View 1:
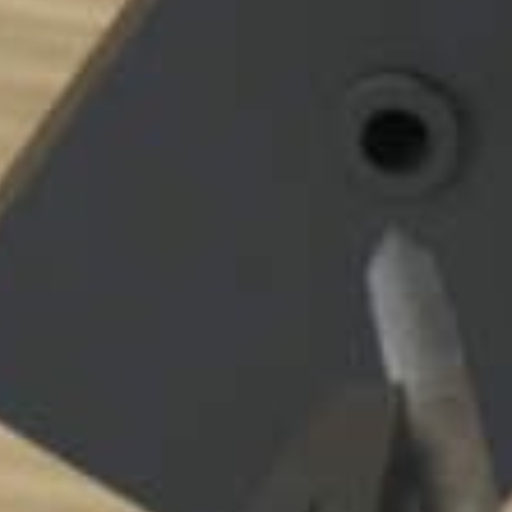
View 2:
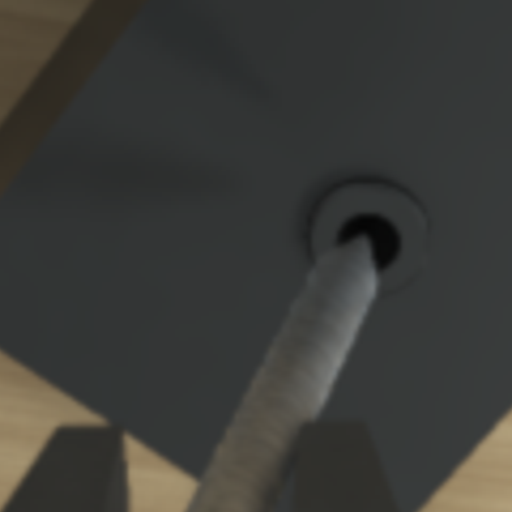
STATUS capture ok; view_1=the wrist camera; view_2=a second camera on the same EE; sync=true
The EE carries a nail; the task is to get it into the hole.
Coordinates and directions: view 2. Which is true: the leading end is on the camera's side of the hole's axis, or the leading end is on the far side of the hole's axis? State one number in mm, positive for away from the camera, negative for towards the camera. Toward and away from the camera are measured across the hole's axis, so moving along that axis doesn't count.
-3.3
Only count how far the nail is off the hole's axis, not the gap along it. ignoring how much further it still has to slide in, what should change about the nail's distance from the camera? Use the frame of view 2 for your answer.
make it farther
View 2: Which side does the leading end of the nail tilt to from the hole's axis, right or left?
Right
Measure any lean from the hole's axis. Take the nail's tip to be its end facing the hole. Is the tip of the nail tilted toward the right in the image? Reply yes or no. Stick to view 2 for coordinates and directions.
yes
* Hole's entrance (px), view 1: (395, 141)
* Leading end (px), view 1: (393, 231)
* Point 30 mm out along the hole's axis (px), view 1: (348, 346)
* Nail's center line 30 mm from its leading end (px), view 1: (446, 459)
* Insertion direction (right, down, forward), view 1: [-0.04, -0.56, 0.83]
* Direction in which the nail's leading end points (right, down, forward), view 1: [-0.23, -0.56, 0.80]
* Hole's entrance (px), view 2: (368, 243)
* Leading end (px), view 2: (363, 241)
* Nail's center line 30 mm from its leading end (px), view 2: (266, 435)
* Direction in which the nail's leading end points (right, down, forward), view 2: [0.14, -0.54, 0.83]
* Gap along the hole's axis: 7.1 mm
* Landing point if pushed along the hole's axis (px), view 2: (364, 201)
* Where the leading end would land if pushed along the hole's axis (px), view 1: (403, 187)
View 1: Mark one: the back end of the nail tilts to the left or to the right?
right
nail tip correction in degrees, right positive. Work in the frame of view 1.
11
